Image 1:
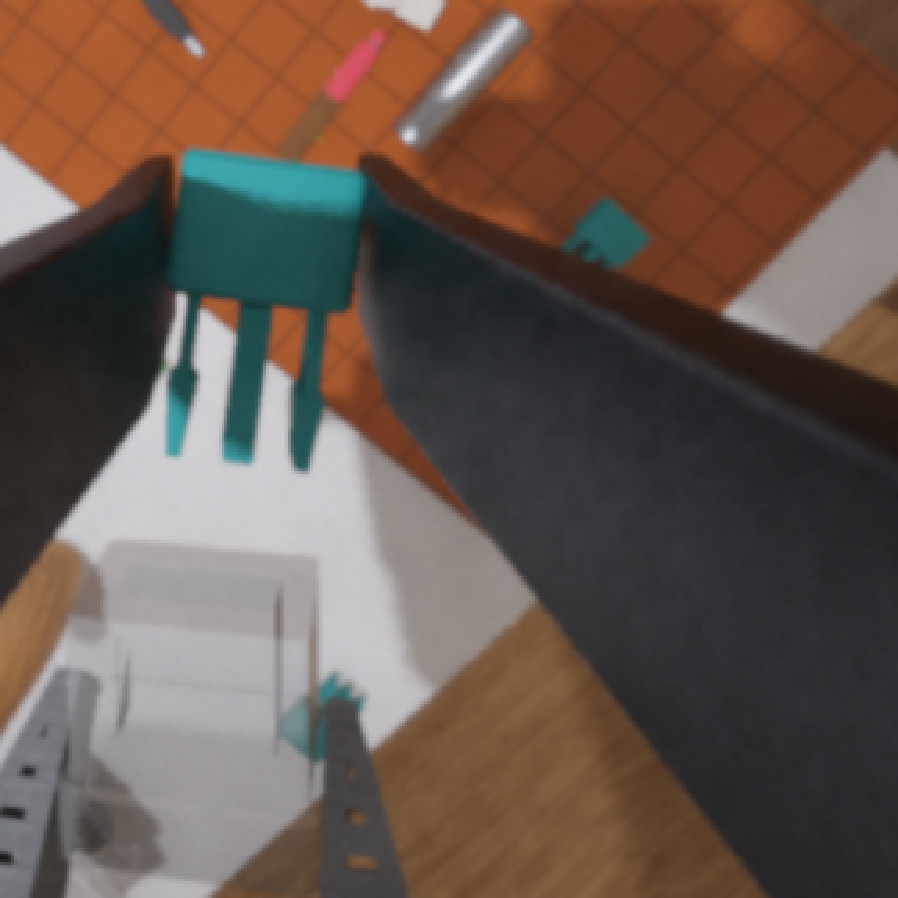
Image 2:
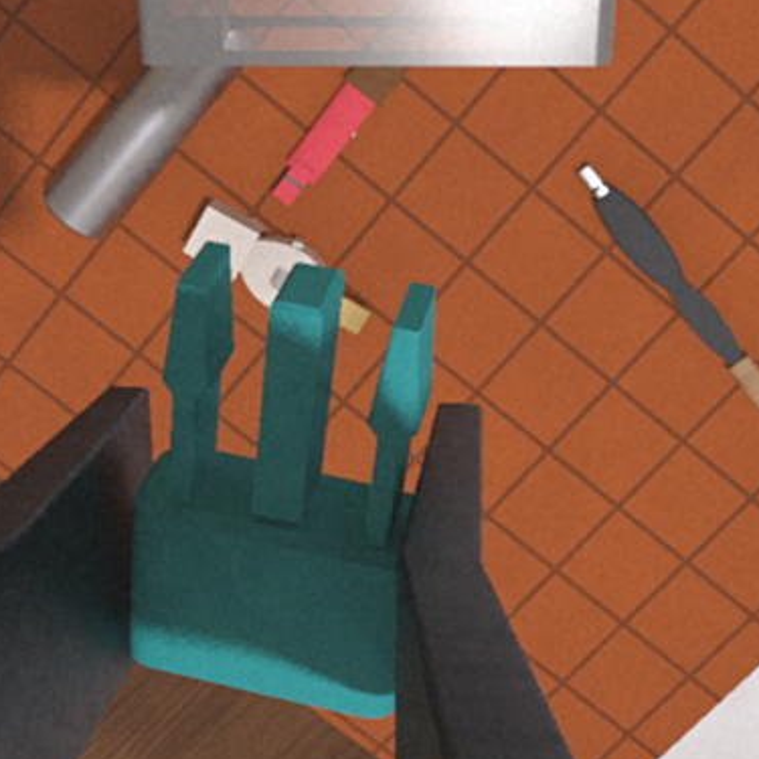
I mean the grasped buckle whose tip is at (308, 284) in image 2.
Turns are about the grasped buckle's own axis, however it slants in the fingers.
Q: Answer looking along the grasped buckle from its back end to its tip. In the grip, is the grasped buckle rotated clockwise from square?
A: No
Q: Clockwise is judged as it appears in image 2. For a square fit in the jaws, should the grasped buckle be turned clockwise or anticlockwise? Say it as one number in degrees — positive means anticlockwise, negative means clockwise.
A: 4
